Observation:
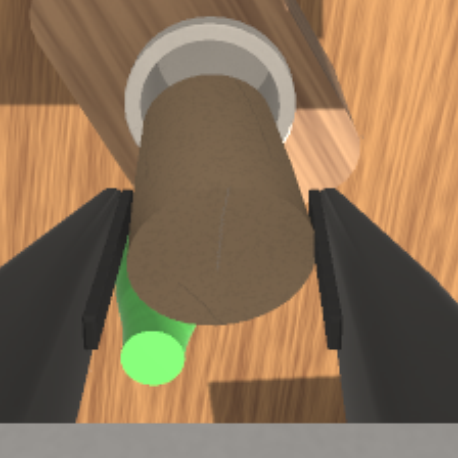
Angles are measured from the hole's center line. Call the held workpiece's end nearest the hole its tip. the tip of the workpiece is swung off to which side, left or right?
left

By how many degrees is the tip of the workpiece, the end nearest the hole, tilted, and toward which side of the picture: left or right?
7.1° to the left

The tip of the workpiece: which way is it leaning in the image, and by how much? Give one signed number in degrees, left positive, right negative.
7.1°

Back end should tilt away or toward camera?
toward

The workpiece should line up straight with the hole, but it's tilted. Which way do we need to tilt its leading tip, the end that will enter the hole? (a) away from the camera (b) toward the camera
a
